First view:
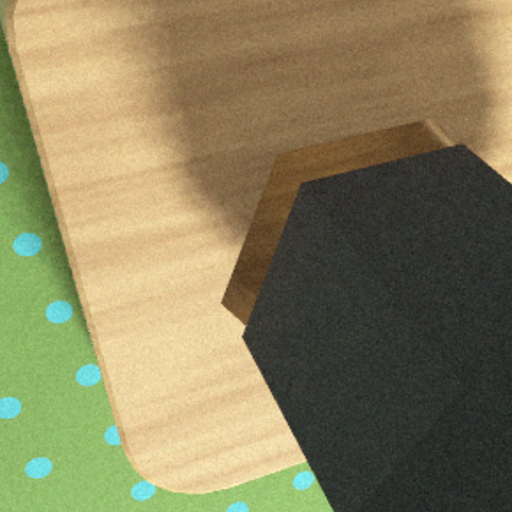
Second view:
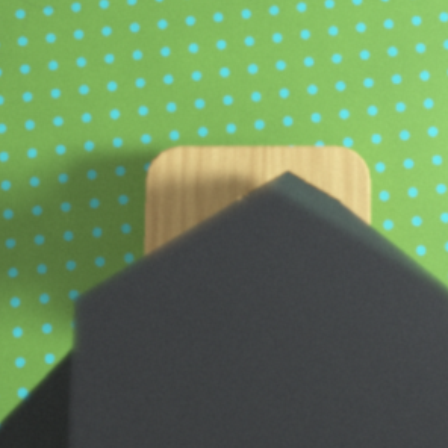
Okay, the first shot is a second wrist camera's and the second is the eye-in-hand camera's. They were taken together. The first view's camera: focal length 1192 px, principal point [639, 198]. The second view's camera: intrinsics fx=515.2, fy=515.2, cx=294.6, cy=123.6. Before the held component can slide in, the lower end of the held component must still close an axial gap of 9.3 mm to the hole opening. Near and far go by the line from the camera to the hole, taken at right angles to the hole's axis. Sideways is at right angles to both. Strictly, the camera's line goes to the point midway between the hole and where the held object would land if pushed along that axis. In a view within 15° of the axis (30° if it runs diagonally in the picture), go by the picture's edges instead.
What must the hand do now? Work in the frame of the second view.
It's lined up and straight, so guide it straight in.
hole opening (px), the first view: [378, 259]
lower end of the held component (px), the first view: [403, 289]
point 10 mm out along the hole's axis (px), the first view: [404, 291]
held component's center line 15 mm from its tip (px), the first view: [449, 344]
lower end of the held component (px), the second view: [287, 235]
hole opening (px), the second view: [287, 231]
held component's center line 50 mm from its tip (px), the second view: [283, 269]
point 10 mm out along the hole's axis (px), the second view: [287, 236]
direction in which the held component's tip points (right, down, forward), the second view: [0.00, 0.08, 1.00]
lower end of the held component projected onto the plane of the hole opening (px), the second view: [287, 231]
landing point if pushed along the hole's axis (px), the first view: [378, 259]
